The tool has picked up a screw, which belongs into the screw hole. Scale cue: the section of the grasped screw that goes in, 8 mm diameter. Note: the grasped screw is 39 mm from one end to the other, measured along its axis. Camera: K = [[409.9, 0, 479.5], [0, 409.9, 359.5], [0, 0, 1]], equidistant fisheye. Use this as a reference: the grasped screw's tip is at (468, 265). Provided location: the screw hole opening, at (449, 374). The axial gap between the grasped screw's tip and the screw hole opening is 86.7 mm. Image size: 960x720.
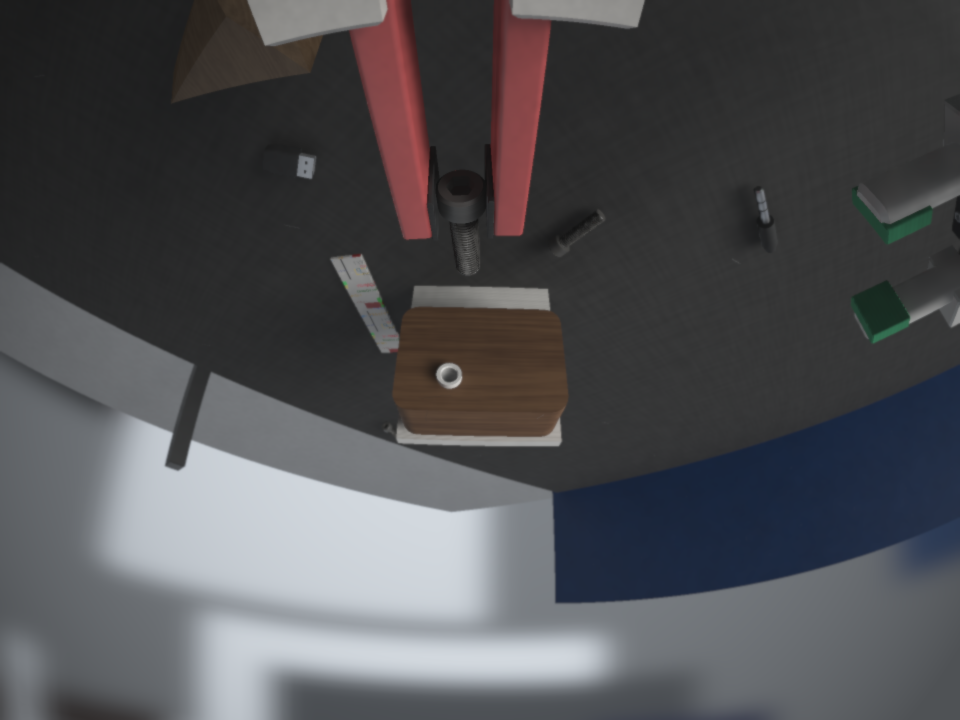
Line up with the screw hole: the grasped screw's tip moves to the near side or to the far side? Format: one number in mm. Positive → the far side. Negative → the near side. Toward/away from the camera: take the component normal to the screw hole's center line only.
+8
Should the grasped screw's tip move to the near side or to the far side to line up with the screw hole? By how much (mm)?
8 mm to the far side
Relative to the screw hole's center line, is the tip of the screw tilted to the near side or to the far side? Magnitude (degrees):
13 degrees to the far side
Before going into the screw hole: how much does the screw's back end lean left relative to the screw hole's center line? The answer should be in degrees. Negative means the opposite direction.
+3
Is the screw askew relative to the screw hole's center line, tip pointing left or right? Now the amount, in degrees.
3 degrees right
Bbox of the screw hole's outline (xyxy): [441, 367, 457, 381]
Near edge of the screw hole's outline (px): (449, 381)
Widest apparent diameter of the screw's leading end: 24 px
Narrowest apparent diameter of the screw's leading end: 20 px
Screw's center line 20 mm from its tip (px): (464, 229)
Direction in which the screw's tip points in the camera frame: [0.02, 0.29, 0.96]
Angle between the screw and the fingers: 2 degrees
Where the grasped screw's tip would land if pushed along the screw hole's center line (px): (468, 386)
